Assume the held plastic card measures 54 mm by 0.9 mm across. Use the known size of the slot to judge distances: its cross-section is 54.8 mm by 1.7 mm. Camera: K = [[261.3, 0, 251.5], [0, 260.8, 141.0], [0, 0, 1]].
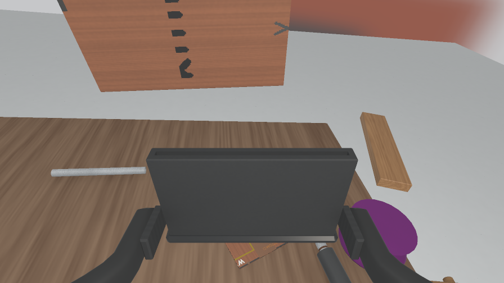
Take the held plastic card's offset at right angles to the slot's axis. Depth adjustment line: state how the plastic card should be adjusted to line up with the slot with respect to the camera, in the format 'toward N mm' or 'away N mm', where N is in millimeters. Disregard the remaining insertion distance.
toward 17 mm
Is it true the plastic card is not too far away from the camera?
No
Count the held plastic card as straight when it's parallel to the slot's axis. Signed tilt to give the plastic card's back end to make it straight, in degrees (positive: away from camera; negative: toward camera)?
+7°
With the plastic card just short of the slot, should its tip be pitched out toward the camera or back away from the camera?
Out toward the camera
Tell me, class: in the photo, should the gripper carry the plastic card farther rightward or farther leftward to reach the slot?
It should carry it farther rightward.
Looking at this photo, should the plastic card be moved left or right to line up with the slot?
It should be moved right.
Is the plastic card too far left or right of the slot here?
left
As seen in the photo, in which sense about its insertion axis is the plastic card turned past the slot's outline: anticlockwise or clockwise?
anticlockwise
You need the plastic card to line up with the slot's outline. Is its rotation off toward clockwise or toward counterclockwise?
It's off toward counterclockwise.
